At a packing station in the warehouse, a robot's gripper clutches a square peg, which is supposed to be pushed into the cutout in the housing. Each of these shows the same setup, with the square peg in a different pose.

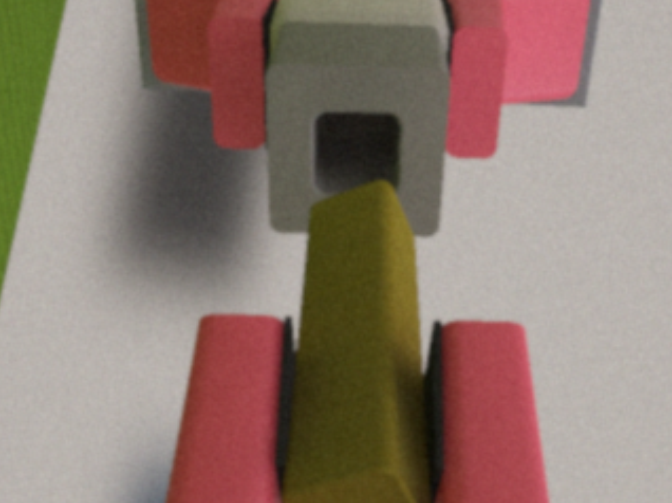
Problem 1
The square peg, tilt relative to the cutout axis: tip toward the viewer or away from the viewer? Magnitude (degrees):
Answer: Toward, 7°
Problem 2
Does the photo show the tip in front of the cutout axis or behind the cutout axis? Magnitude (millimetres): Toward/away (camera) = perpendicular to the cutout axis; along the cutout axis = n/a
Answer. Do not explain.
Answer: Behind, 4.2 mm
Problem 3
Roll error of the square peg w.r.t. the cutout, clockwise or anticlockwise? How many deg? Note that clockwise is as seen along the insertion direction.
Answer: Anticlockwise, 24°
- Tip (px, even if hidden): (363, 225)
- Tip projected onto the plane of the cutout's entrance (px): (363, 180)
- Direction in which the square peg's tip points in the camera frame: [0.01, -0.63, 0.78]
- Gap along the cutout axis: 16.3 mm

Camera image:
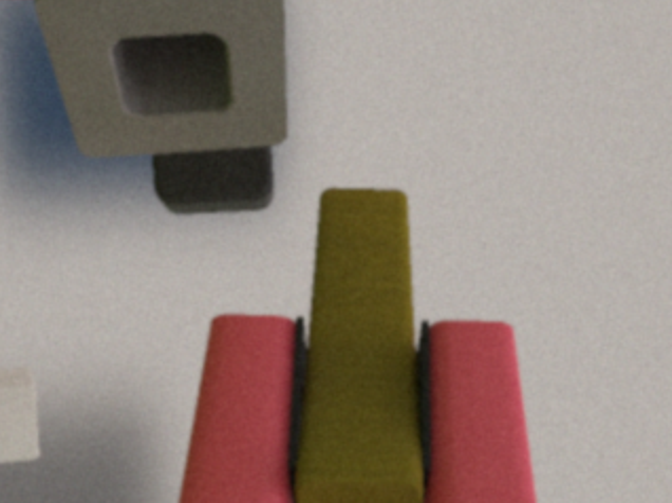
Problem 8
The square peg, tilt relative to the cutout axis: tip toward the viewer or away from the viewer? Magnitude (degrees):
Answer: Away, 23°
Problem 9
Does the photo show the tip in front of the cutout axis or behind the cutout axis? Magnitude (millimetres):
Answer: Behind, 25.4 mm
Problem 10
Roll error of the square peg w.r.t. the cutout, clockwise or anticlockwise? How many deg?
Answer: 0°
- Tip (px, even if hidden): (363, 225)
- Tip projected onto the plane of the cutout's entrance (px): (356, 186)
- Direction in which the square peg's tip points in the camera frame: [0.01, -0.63, 0.78]
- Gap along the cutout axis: 7.0 mm

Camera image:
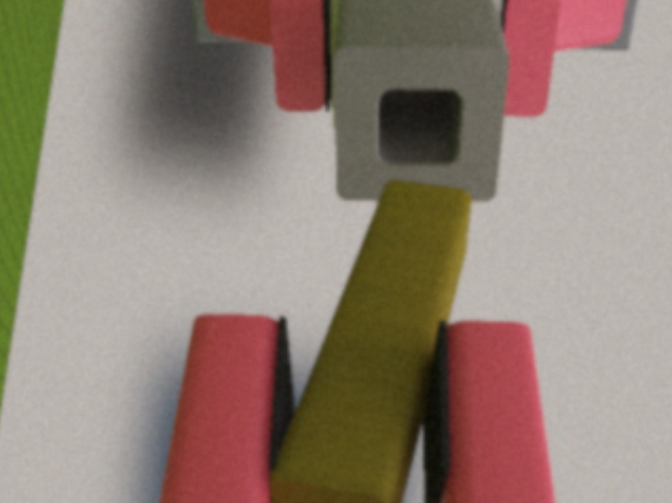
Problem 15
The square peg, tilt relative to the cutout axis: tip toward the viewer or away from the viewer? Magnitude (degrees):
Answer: Toward, 1°
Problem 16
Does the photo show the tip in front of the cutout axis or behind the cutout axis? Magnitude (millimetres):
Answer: 0.0 mm
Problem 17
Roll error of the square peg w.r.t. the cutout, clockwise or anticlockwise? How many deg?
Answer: Clockwise, 1°
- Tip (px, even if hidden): (426, 219)
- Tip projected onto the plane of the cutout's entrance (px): (419, 128)
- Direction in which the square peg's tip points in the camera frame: [0.22, -0.65, 0.73]
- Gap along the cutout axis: 28.4 mm

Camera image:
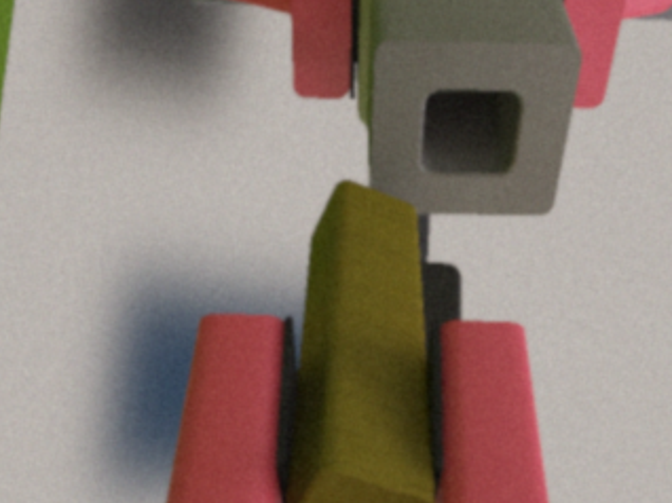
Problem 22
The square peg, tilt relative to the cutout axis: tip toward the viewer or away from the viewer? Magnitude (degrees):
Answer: Away, 5°
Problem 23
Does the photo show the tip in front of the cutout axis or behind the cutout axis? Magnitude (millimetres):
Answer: Behind, 9.4 mm
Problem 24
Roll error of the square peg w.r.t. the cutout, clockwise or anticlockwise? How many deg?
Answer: Clockwise, 22°
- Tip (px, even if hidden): (363, 225)
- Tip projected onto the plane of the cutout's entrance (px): (362, 200)
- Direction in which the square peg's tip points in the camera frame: [0.01, -0.63, 0.78]
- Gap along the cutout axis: 6.0 mm

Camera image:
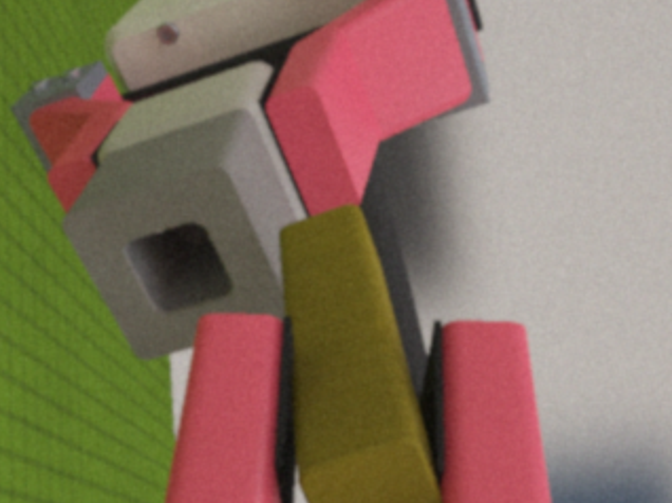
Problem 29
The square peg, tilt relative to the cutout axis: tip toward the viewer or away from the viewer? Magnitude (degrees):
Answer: Away, 4°
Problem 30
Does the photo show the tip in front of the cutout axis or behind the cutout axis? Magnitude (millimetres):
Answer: In front, 13.4 mm
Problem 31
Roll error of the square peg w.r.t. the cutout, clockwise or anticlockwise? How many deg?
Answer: Clockwise, 2°
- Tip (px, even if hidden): (330, 250)
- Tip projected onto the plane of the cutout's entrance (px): (332, 235)
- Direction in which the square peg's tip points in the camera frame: [-0.11, -0.53, 0.84]
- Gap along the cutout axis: 4.8 mm

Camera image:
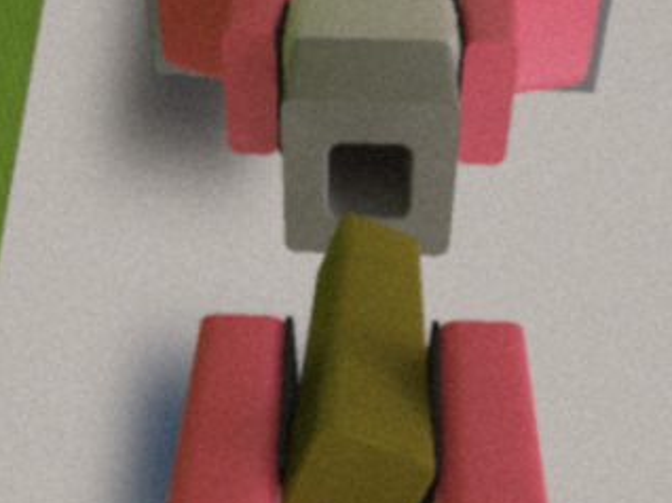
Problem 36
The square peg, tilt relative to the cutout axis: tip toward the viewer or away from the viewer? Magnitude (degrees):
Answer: Away, 10°
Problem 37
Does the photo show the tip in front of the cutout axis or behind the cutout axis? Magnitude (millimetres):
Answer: Behind, 2.8 mm
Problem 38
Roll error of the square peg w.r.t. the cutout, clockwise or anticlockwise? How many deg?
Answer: Clockwise, 21°
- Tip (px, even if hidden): (367, 261)
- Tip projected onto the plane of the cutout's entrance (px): (368, 197)
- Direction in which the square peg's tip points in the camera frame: [0.02, -0.48, 0.88]
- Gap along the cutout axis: 18.4 mm

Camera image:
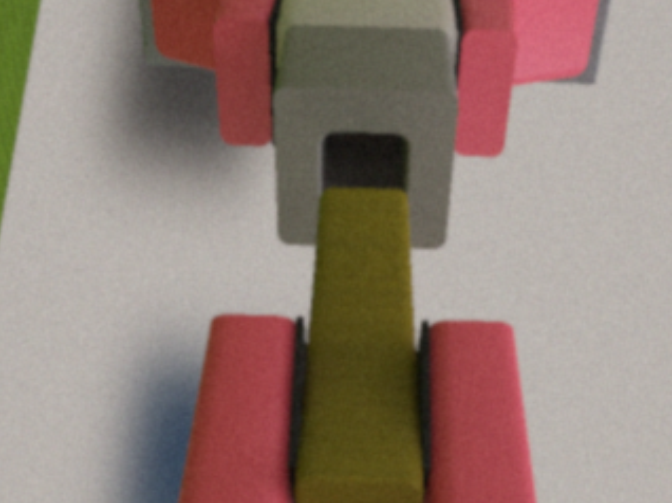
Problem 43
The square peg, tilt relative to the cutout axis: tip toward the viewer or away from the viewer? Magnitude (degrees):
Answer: 0°
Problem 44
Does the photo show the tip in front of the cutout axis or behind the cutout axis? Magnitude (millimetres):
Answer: 0.0 mm
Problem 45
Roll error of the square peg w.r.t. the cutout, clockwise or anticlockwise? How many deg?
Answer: 0°
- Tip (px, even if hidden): (363, 225)
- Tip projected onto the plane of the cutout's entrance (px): (363, 172)
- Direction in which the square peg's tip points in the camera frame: [0.01, -0.63, 0.78]
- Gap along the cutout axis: 15.3 mm
